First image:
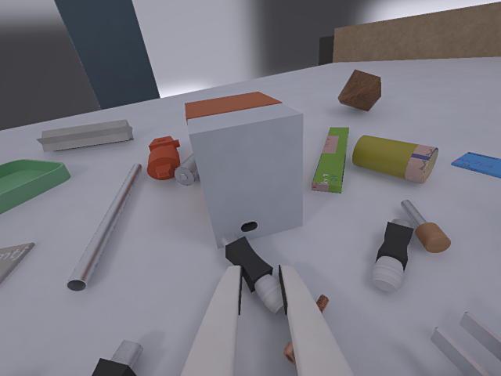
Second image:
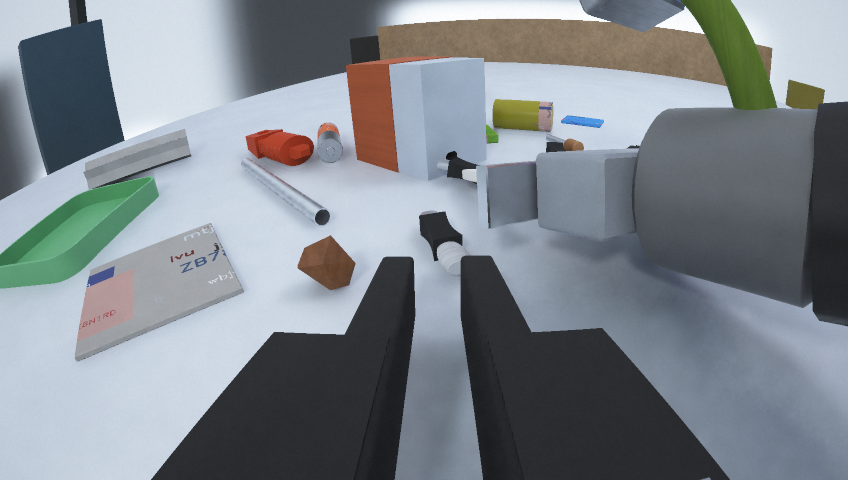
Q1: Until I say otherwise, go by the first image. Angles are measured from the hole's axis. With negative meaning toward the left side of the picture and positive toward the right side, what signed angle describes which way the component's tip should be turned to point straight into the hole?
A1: +19°
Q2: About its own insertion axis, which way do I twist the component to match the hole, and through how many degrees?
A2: Counterclockwise, through 6 degrees.
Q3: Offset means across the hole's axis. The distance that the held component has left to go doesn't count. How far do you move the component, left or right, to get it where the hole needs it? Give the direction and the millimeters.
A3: 12.9 mm right
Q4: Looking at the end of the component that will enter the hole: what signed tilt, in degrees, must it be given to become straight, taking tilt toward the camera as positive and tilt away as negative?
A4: -11°
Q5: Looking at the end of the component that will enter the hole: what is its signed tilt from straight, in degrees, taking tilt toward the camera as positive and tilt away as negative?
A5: 11°
